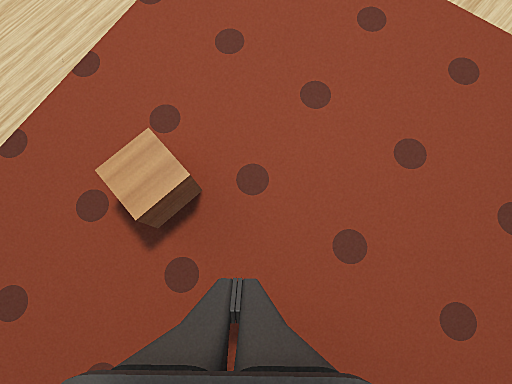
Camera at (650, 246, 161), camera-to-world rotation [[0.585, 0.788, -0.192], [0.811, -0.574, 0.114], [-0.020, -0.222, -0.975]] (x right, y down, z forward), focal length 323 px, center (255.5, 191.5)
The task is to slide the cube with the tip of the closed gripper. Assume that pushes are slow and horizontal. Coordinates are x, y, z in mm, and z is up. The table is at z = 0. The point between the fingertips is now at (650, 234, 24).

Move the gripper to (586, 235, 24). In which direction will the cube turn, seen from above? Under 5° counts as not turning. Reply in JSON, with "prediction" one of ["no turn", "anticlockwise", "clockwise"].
{"prediction": "anticlockwise"}

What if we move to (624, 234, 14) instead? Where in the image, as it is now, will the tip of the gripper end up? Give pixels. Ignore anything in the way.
(206, 234)
